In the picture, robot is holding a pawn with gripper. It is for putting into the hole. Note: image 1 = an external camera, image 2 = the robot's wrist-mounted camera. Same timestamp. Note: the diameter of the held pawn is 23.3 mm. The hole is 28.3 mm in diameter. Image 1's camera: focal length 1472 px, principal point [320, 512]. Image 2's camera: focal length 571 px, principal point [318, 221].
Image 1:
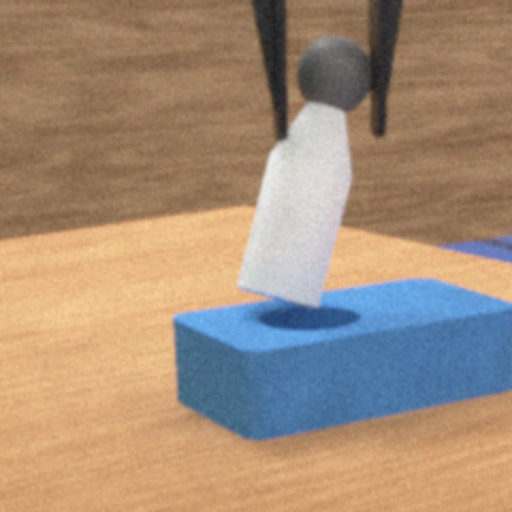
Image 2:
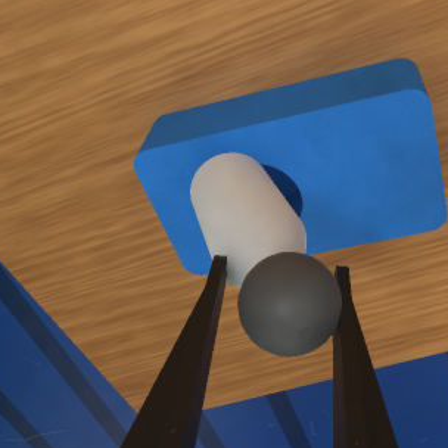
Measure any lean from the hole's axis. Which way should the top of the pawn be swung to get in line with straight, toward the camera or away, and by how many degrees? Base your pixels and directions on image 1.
Toward the camera, 14°

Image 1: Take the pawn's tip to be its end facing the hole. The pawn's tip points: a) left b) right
a

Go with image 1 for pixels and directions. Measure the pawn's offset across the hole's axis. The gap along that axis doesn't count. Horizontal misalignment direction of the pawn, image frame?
left

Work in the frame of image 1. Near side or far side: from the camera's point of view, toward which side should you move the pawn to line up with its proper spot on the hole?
Near side

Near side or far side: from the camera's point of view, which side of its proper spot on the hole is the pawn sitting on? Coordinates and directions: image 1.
Far side
